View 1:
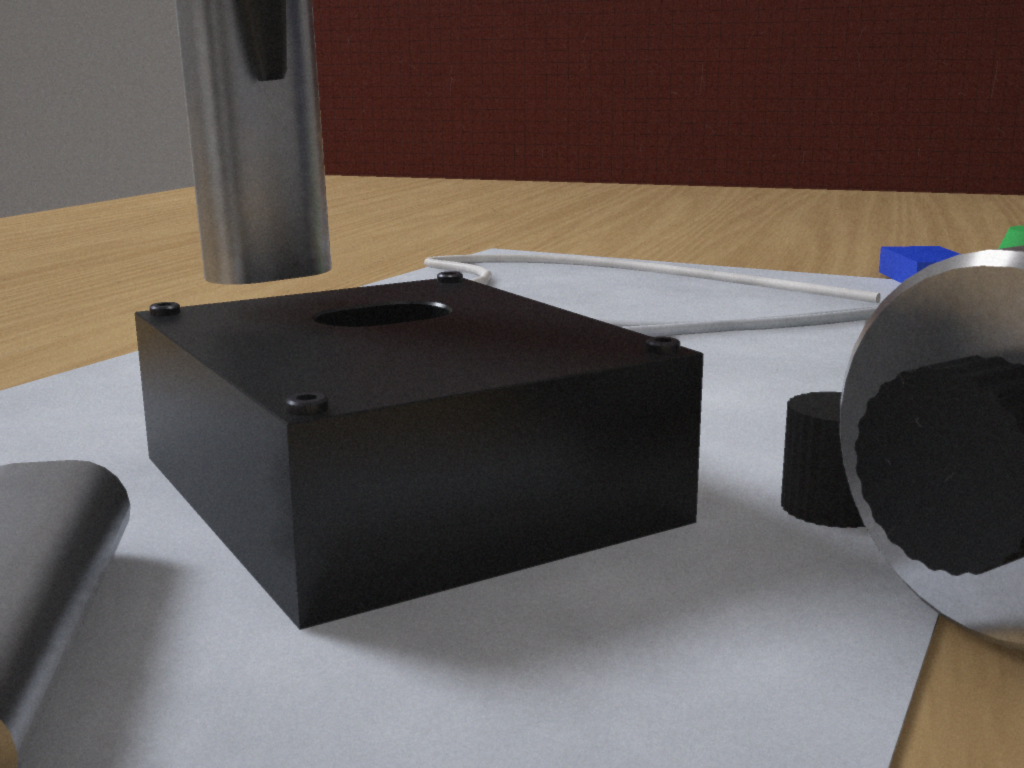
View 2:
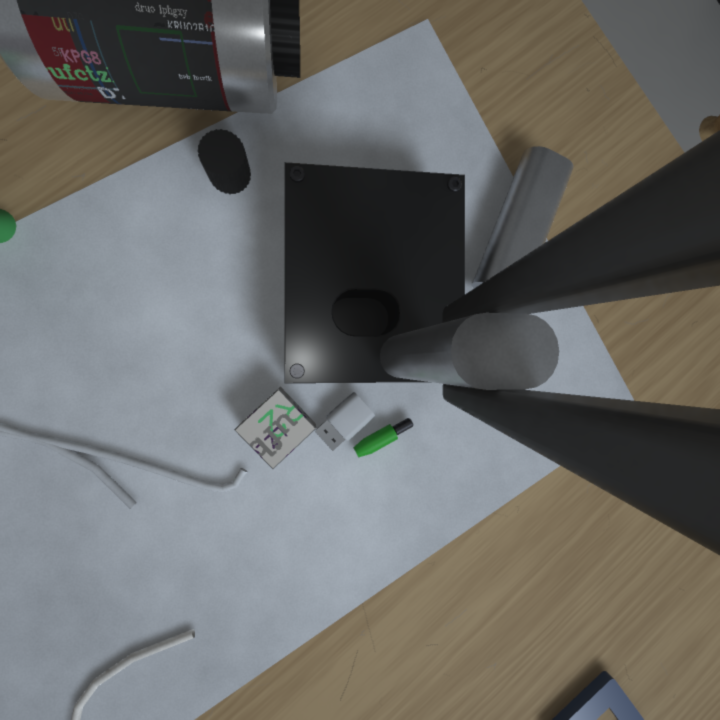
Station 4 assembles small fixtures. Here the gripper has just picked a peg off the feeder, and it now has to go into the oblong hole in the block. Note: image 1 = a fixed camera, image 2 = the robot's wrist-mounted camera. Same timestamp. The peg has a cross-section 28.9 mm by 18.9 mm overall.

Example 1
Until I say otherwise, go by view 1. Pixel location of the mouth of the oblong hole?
(383, 313)
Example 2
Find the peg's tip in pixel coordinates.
(269, 273)
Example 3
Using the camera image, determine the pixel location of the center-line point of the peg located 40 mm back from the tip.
(252, 91)
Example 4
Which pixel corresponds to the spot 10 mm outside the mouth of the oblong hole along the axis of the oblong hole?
(381, 268)
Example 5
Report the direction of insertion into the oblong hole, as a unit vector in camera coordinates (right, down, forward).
[0.01, 0.96, 0.27]
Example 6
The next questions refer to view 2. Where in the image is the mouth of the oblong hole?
(366, 312)
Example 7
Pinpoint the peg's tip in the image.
(411, 356)
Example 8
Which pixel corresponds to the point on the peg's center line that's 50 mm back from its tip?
(458, 353)
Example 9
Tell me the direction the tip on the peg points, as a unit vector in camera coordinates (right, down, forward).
[-0.17, 0.01, 0.99]
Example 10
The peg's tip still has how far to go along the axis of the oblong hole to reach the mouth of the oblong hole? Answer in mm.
8 mm
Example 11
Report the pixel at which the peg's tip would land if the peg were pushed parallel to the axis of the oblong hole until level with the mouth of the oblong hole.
(407, 356)
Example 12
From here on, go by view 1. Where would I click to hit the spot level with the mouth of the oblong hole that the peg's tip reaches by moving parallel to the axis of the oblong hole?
(271, 307)
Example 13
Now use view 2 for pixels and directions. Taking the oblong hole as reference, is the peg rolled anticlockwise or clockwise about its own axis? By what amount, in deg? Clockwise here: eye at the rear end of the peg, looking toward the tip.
0°
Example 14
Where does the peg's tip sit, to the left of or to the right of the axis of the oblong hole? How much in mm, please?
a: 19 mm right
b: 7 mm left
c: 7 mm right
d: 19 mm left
a
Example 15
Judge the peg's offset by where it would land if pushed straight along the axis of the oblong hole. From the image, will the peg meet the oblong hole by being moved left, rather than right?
Yes
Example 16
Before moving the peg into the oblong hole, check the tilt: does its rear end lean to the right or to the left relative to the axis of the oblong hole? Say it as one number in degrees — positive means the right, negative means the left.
1
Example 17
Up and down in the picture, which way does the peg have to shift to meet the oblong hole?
Up
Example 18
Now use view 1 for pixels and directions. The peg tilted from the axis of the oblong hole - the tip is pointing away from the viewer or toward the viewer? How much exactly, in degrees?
Away, 1°
